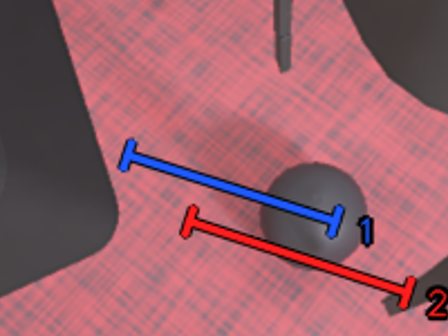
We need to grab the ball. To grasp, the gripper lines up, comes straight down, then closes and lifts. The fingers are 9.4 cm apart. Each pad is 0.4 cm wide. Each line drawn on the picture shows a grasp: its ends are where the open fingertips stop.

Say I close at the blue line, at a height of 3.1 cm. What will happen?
A finger hits the ball on the way in.
